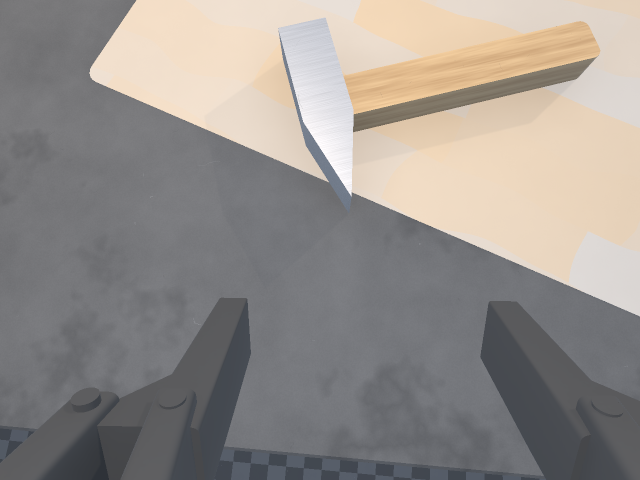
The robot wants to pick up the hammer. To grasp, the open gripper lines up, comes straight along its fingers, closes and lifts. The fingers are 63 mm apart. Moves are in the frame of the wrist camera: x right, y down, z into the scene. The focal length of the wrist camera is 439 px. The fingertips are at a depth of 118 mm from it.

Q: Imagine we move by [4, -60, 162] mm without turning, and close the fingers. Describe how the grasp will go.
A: It swings in the fingers, since they grip too far from its center of mass.

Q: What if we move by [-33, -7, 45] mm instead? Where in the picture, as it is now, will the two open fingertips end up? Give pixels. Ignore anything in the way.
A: [180, 285] and [350, 287]

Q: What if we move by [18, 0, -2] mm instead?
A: [315, 328] and [554, 331]
